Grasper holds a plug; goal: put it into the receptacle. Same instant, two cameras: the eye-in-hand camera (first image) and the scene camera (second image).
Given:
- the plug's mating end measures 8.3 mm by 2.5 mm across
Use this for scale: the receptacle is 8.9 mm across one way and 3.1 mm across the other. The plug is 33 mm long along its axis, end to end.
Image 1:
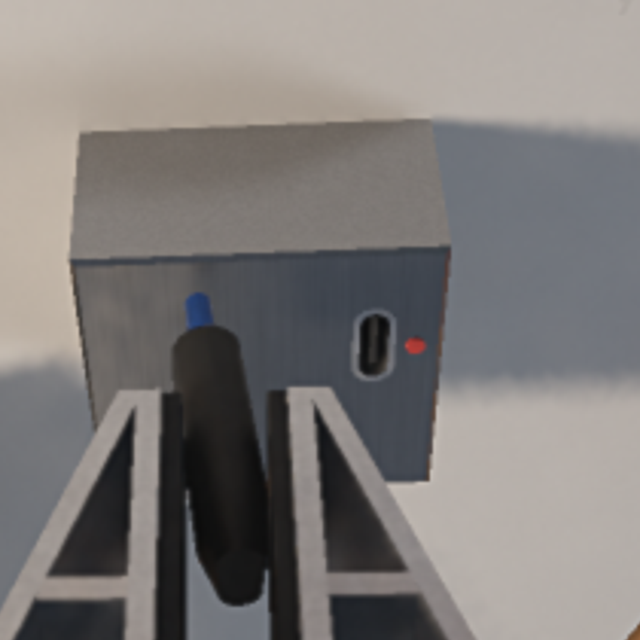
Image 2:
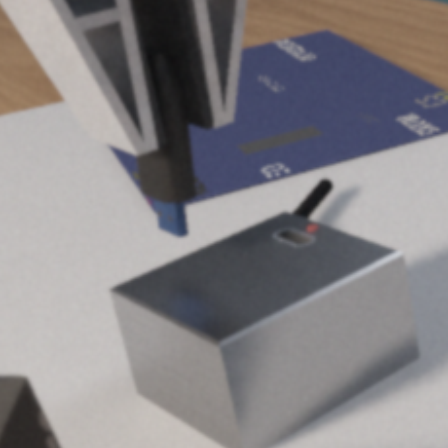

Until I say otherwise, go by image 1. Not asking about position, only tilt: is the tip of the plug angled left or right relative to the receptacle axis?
left

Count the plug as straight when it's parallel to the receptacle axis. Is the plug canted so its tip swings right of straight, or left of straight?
Left

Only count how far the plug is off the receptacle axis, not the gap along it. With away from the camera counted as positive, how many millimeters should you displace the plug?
10.4 mm

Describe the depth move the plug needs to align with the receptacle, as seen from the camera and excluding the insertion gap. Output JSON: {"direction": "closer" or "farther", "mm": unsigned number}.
{"direction": "farther", "mm": 10.4}

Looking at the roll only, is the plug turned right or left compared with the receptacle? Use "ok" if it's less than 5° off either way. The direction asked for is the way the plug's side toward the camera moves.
ok
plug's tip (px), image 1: [198, 323]
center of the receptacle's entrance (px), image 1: [373, 345]
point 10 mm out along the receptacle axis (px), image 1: [381, 413]
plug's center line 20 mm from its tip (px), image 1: [222, 470]
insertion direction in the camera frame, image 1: [-0.01, -0.77, 0.64]
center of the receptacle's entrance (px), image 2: [294, 237]
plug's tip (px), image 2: [173, 231]
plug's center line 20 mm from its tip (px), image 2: [159, 123]
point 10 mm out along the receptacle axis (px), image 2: [284, 187]
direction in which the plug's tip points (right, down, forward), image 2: [0.03, 0.95, 0.32]
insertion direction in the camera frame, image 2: [0.11, 0.92, 0.39]
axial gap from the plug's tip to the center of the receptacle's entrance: 6.2 mm
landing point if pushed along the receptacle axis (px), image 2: [181, 262]
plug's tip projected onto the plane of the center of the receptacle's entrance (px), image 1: [198, 281]

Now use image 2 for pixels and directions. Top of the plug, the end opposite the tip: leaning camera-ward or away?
Away
